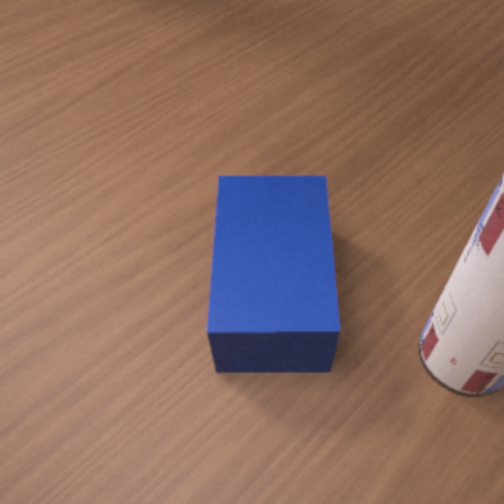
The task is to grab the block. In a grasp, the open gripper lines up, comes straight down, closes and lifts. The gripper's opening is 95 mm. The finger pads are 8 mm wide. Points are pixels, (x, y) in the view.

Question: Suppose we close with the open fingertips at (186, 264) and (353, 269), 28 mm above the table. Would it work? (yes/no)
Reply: yes
